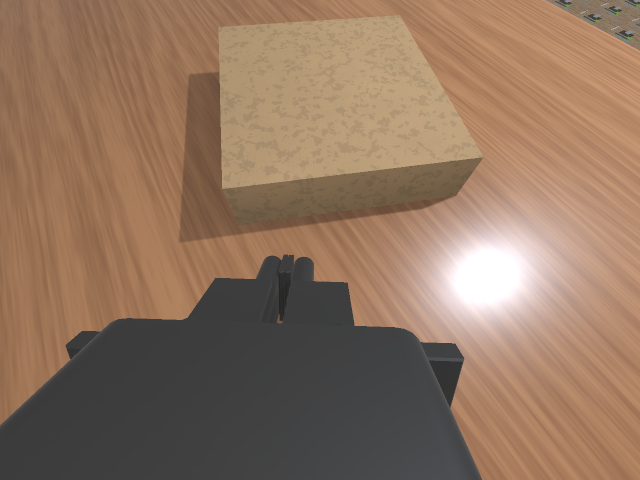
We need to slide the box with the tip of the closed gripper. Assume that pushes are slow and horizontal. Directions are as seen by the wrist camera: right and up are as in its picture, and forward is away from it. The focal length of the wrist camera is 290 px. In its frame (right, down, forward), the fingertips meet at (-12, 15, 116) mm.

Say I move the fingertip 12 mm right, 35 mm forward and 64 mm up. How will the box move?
It slides along with almost no turn.

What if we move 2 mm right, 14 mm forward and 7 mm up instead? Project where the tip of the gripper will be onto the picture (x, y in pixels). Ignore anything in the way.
(295, 257)

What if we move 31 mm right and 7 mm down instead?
(365, 294)
